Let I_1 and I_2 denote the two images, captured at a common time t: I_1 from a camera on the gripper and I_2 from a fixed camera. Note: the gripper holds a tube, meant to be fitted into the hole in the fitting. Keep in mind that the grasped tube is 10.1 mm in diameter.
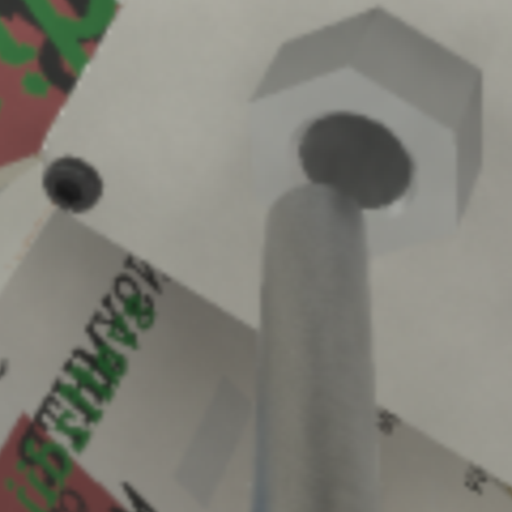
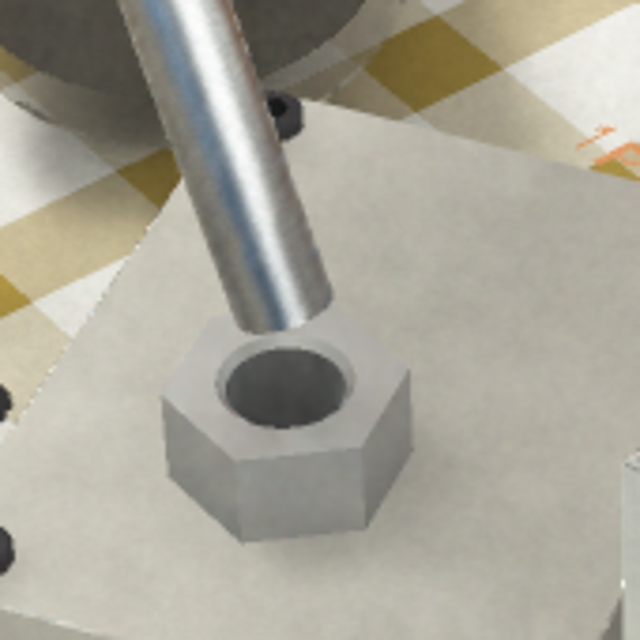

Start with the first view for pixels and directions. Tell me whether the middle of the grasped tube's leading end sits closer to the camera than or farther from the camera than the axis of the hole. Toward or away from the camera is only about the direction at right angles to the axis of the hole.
Farther
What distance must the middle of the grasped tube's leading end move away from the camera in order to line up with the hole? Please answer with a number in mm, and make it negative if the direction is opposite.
-0.6
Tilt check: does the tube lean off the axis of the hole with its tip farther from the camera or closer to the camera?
Farther
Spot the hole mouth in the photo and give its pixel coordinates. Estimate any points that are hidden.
(352, 167)
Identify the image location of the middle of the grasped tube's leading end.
(315, 230)
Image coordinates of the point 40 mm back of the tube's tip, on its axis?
(315, 443)
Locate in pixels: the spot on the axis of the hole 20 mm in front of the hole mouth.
(293, 291)
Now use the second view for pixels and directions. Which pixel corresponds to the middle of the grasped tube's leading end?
(284, 308)
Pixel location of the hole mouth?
(285, 381)
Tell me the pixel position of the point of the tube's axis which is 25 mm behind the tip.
(203, 81)
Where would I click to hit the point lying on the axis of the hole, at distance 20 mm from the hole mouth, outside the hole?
(274, 227)
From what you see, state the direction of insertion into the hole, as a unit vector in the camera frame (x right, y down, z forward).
[-0.03, 0.68, 0.73]
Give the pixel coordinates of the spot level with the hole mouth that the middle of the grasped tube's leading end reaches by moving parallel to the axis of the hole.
(290, 385)
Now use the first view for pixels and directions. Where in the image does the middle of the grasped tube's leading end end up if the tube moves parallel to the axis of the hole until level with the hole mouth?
(345, 169)
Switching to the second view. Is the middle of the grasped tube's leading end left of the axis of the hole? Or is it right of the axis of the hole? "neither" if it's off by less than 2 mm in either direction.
neither
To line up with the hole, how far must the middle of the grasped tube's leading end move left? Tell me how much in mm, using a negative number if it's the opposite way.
0.4
